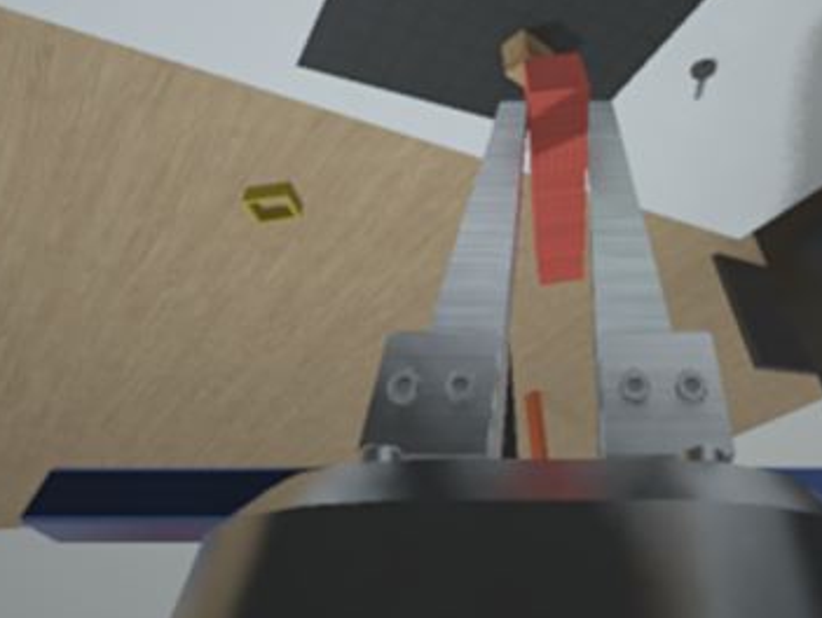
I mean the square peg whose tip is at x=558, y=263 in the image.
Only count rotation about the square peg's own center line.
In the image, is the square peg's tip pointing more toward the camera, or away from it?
away

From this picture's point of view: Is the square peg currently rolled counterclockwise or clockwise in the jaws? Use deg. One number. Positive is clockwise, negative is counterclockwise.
-10

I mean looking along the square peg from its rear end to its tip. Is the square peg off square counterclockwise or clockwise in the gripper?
counterclockwise
